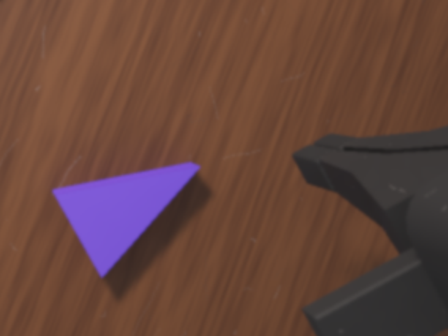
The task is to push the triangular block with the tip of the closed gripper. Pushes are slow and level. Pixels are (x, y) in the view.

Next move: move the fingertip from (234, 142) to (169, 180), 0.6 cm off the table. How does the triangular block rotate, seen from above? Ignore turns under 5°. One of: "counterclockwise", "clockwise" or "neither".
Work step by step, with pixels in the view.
In the view, it goes mostly left.
The center of mass is at (116, 209).
The push's line passes through the center of mass.
Pushing left, through the center of mass, slides it with almost no turn.
Answer: neither
